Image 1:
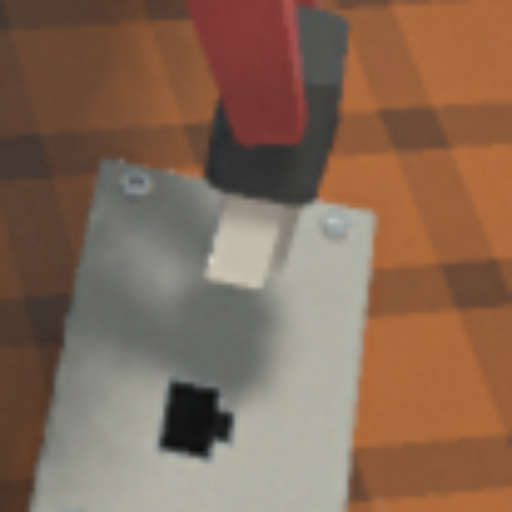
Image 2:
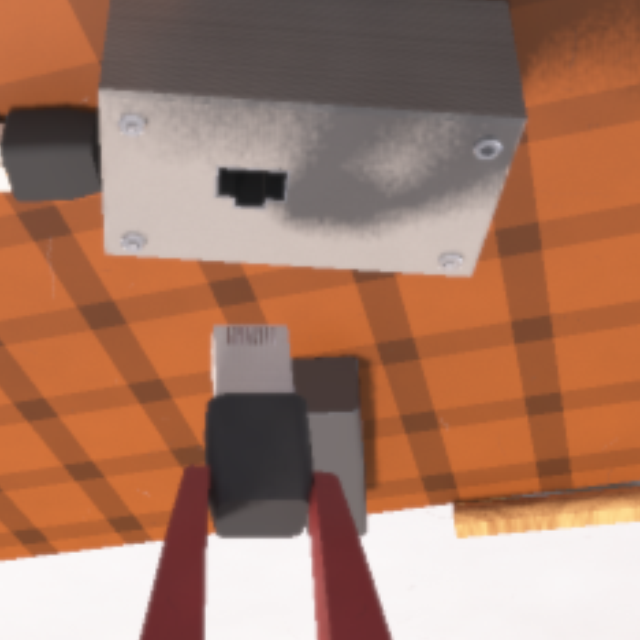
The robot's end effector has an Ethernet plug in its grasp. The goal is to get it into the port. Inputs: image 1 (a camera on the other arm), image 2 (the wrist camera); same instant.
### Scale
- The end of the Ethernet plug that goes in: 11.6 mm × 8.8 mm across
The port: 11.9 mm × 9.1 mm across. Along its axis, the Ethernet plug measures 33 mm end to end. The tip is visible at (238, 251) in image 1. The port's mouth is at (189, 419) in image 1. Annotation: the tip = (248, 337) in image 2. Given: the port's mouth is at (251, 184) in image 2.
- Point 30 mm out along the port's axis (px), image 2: (249, 319)
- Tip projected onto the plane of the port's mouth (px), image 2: (251, 183)
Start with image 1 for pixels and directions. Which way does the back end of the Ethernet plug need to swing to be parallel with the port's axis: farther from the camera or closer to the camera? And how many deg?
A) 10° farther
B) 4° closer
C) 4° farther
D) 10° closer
B
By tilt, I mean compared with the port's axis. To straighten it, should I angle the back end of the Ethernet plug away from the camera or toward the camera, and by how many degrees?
Toward the camera, 4 degrees
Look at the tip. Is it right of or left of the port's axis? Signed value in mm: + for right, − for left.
-0.1
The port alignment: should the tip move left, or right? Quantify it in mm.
0.1 mm right
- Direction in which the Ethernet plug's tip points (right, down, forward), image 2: [-0.05, -0.83, 0.56]
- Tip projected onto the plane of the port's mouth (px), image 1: (189, 419)
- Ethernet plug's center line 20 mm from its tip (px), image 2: (256, 444)
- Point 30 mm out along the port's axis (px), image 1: (232, 270)
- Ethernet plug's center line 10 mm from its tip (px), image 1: (254, 191)
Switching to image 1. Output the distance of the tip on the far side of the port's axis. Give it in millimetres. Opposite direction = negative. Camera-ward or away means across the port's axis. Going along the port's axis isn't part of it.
0.0
